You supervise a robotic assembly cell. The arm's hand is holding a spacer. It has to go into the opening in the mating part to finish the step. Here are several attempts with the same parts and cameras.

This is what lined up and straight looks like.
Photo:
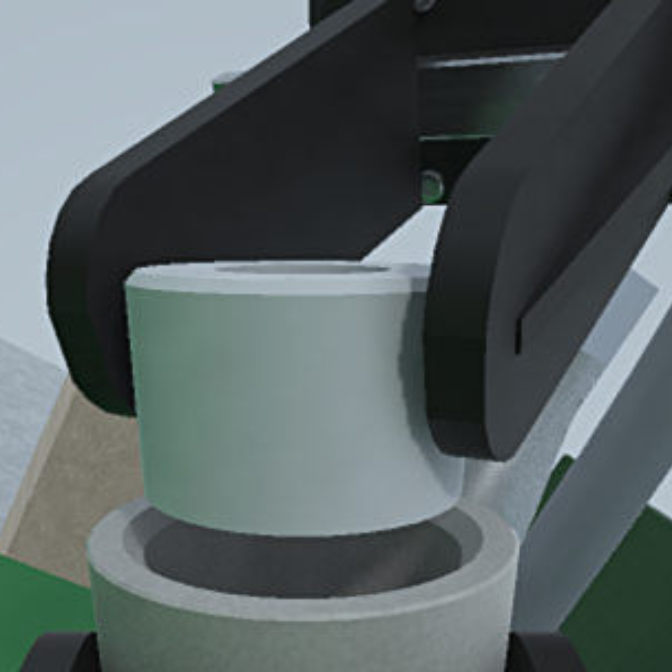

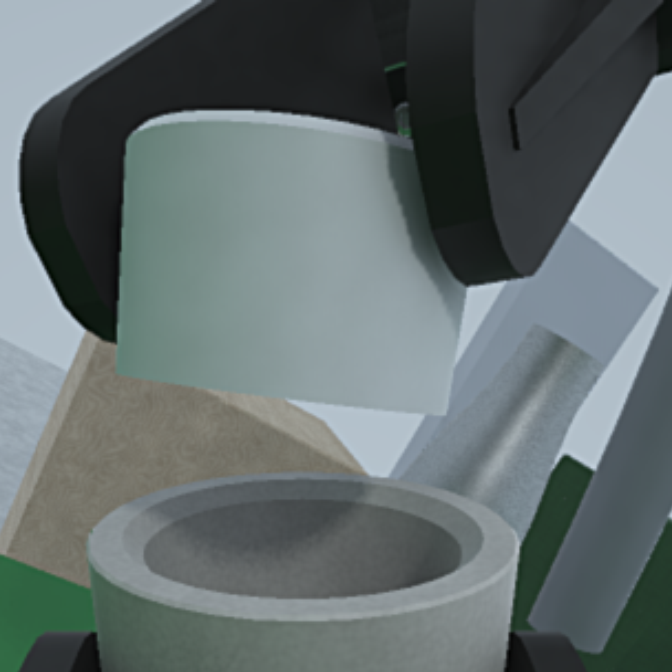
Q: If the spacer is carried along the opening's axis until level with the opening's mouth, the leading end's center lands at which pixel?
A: [284, 525]
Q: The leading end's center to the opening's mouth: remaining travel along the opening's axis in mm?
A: 13.8 mm

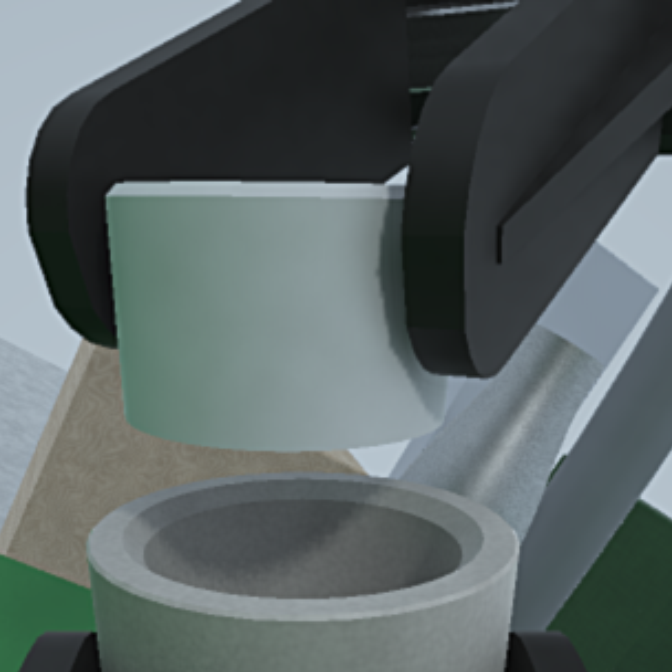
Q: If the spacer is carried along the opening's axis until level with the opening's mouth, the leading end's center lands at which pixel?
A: [286, 518]
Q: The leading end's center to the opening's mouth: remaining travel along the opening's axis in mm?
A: 11.5 mm

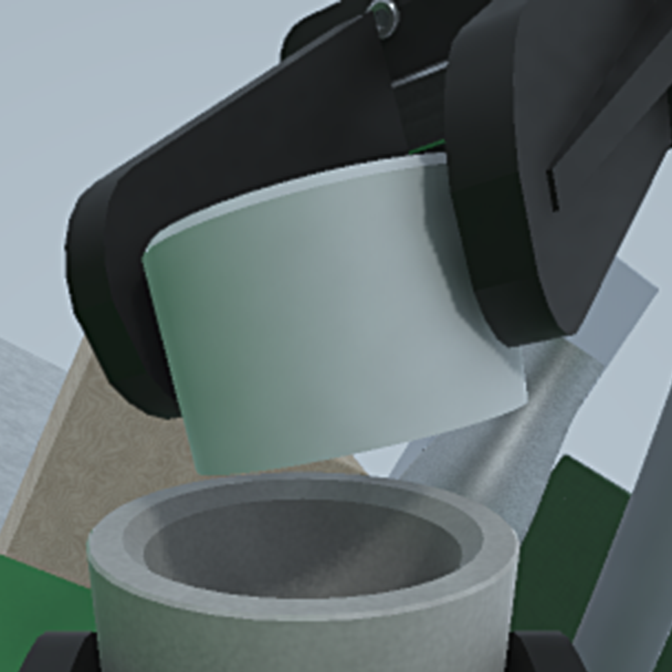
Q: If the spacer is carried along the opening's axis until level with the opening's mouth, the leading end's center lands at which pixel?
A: [354, 534]
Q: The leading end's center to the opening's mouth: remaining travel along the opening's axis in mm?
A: 10.4 mm

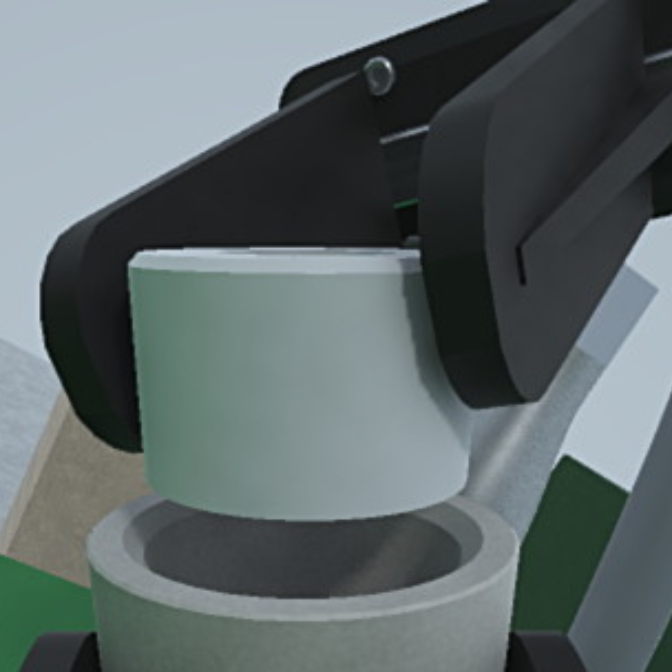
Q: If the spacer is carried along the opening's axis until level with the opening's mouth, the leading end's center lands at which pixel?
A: [306, 528]
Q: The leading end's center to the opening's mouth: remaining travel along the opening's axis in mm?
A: 6.2 mm

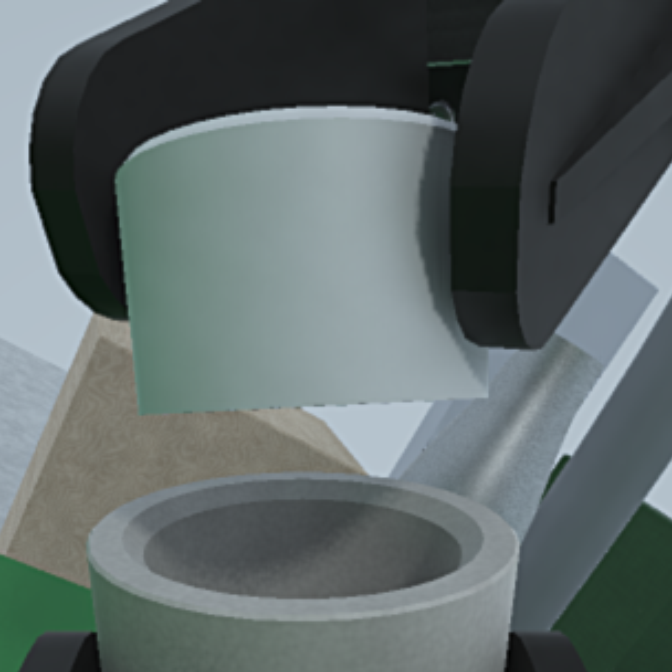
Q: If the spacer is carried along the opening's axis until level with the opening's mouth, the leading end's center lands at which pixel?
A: [311, 540]
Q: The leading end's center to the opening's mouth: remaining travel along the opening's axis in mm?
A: 13.4 mm

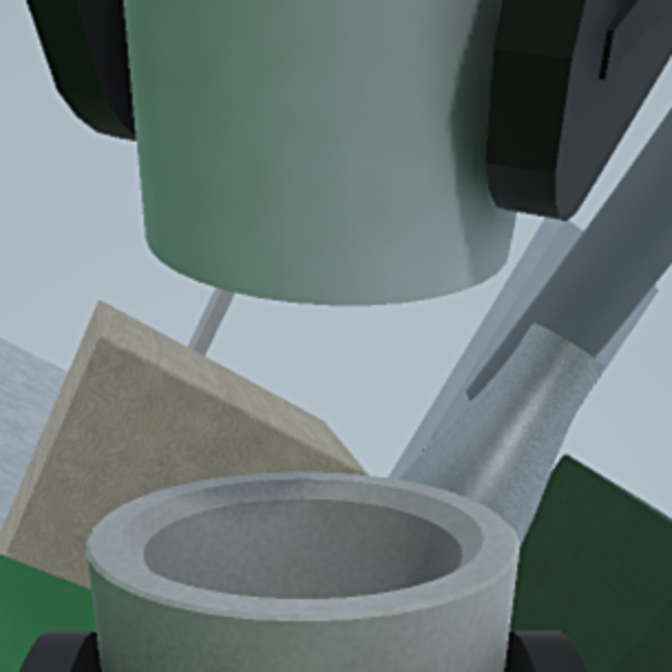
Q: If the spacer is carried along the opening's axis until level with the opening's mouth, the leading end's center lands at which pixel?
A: [324, 529]
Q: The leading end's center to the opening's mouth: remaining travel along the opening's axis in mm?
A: 28.0 mm

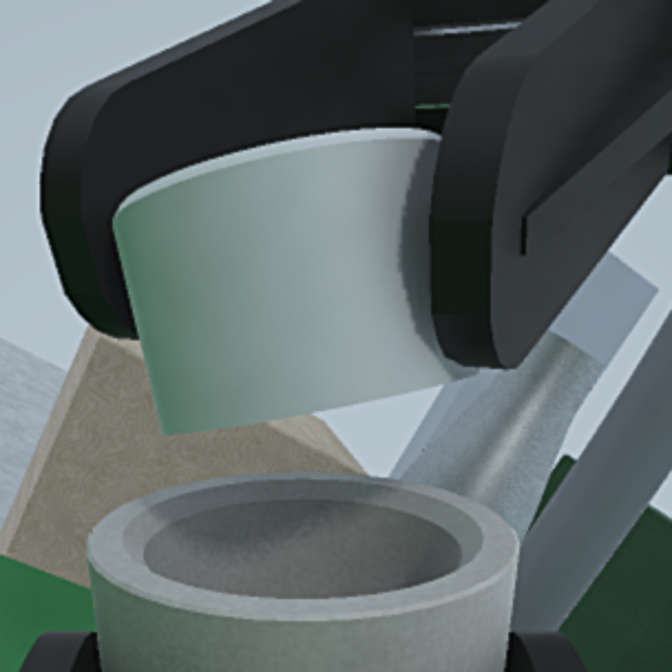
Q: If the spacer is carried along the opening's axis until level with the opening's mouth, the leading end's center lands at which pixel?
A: [317, 519]
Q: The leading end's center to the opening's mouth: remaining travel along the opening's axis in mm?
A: 12.6 mm
